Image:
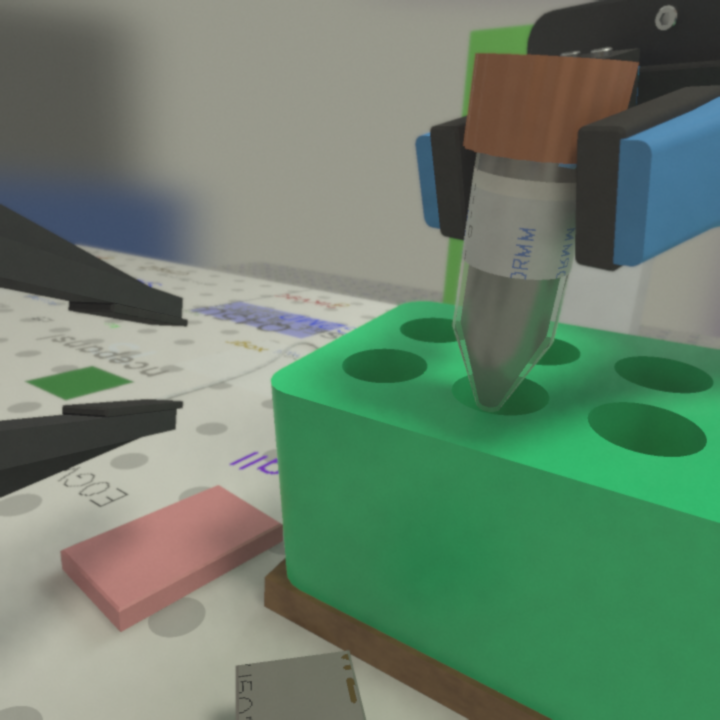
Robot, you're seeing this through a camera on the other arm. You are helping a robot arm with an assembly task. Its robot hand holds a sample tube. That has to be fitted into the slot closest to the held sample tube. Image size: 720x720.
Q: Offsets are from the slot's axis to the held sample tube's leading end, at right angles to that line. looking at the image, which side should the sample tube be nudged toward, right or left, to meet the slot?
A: right
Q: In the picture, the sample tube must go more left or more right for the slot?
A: More right
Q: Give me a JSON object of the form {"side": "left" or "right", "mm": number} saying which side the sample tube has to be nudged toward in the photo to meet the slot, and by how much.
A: {"side": "right", "mm": 2.0}
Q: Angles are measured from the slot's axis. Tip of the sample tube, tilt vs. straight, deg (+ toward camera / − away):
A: -4°
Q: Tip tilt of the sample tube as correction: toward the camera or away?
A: As correction, the tip should be tilted 4° toward the camera.
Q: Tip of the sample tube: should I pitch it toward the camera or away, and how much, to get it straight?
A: Toward, 4°
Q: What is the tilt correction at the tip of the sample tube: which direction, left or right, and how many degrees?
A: Right, 5°
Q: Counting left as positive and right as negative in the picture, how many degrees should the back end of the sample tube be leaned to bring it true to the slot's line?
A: 5°
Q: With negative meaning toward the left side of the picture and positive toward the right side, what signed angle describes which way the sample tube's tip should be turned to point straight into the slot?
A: +5°
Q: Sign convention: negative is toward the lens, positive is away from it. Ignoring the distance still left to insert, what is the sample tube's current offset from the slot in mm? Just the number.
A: -8.4
